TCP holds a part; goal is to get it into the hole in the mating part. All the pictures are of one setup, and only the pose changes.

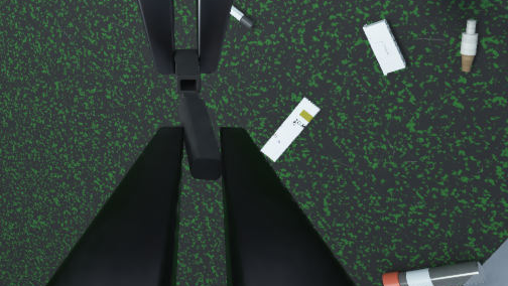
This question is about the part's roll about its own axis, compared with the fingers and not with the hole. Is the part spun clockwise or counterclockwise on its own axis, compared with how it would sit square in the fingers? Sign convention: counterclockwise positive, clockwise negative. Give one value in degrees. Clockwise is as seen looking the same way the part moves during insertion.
-12

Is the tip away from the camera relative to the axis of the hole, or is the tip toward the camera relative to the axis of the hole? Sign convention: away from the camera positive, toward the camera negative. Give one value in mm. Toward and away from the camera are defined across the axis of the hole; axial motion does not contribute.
2.3

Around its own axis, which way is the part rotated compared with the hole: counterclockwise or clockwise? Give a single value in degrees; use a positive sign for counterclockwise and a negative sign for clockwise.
-12
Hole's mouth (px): (188, 85)

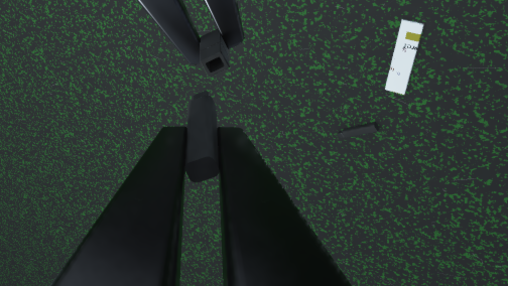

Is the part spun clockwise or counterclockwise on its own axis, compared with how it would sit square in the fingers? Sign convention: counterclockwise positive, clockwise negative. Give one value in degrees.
23

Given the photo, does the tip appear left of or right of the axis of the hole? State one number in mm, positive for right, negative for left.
-4.6

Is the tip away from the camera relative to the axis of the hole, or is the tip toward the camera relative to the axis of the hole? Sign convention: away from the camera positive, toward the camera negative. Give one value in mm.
7.0

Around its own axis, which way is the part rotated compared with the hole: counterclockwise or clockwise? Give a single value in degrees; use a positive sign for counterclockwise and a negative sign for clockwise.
-5

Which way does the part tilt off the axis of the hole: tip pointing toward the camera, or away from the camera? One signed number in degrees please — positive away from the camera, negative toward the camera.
0
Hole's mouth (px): (214, 64)

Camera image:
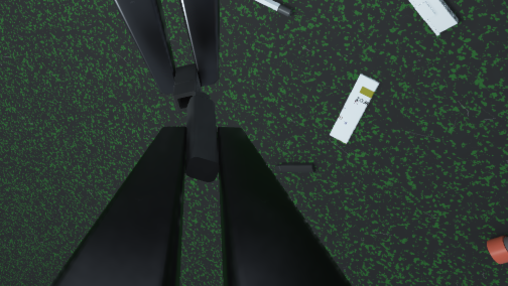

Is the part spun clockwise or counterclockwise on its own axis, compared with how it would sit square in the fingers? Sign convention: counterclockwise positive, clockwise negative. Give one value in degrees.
-19

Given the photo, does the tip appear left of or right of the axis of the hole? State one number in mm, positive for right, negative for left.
4.7

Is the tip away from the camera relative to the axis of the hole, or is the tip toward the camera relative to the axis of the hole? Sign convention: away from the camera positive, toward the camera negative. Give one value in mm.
-6.2

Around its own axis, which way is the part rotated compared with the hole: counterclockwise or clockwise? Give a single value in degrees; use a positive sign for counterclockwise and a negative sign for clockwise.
-34

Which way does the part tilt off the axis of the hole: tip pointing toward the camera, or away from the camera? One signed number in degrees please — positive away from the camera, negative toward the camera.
0
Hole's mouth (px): (186, 102)

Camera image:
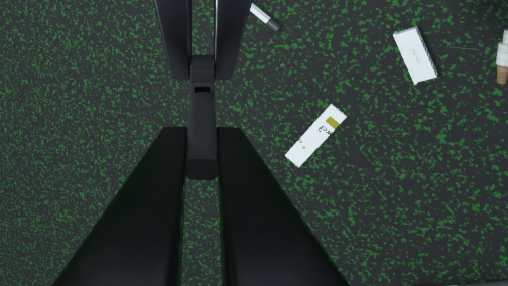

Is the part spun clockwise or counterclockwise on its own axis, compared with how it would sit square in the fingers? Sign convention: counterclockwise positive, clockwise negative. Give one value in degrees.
0

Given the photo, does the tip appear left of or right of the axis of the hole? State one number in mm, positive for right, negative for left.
0.0

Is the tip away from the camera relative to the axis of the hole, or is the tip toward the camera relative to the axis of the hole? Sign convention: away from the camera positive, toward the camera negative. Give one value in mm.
0.0

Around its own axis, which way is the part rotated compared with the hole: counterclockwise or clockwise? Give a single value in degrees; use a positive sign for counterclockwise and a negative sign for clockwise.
0

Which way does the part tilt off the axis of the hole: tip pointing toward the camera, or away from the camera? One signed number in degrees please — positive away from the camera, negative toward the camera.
0
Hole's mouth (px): (202, 92)

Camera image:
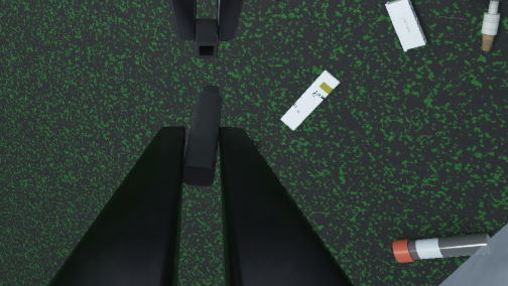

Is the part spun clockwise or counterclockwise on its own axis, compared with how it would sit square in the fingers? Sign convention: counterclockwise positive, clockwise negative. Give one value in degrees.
0

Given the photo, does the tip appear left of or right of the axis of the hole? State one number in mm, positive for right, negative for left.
1.4

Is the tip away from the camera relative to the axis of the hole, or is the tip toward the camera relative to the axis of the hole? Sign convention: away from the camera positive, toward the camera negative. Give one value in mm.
1.9

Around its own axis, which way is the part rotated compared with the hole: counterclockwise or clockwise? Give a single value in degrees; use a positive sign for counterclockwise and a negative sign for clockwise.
1

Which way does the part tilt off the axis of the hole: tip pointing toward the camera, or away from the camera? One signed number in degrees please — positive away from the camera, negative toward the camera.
-4
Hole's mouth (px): (206, 50)

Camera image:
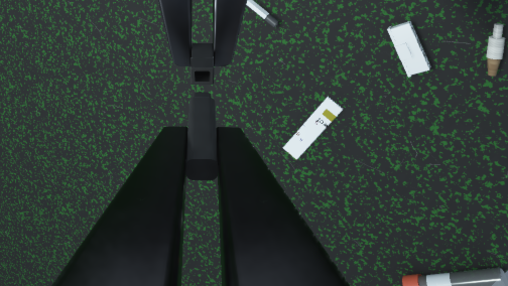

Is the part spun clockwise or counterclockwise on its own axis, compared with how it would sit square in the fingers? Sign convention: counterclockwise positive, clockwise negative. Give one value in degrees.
0

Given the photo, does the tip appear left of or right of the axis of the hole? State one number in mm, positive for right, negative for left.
0.0

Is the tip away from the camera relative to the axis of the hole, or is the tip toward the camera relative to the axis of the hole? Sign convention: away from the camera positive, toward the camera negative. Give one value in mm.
0.0

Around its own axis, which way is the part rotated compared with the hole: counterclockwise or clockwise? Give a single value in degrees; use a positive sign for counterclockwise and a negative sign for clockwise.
0

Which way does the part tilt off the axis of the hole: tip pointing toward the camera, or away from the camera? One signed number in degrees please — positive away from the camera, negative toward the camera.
0
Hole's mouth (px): (202, 76)

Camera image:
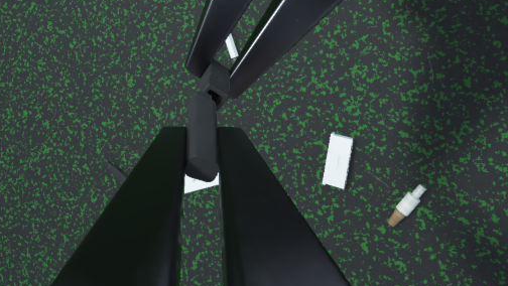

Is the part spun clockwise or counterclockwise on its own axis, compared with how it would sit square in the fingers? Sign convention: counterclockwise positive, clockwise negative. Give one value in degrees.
-19

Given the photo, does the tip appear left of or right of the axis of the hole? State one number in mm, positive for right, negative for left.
-3.8

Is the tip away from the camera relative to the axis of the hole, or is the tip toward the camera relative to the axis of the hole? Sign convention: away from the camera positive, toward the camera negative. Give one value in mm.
-0.9

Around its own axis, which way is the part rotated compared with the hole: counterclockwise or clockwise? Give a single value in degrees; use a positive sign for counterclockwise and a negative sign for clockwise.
15

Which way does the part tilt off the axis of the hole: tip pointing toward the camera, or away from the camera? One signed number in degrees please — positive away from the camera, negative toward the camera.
-2
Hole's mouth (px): (213, 98)

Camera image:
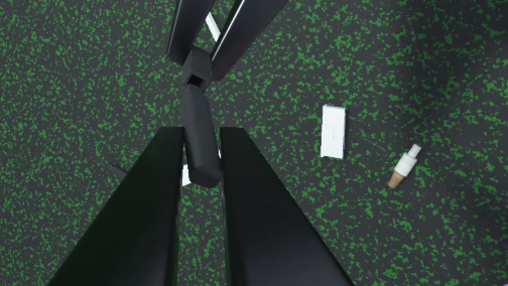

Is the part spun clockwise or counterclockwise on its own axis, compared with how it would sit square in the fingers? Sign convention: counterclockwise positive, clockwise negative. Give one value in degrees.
-28

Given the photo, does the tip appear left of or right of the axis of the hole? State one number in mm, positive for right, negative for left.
-1.6

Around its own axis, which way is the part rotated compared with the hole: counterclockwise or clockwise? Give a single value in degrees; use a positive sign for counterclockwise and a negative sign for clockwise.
0

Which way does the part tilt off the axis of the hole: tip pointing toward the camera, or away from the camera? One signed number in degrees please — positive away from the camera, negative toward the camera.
-9
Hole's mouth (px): (196, 82)
